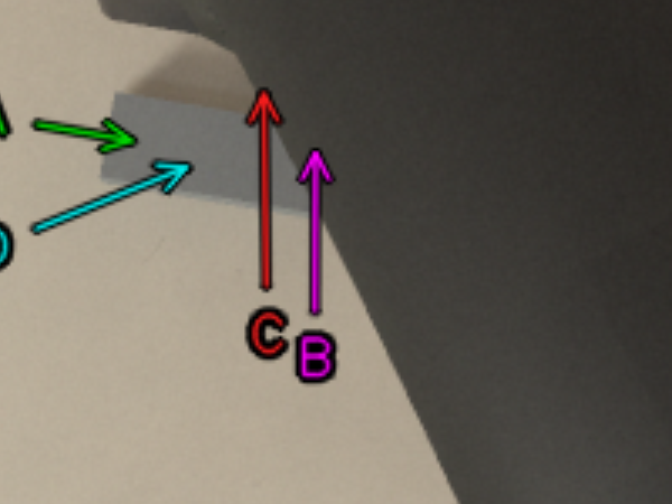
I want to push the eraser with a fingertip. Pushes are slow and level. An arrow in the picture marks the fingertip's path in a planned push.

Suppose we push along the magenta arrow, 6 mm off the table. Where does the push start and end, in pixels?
From (315, 311) to (315, 152)

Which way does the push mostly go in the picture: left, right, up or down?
up

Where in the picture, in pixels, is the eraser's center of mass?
(215, 155)

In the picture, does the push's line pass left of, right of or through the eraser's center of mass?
Right of it

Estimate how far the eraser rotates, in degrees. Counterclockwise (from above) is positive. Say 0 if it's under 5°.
27
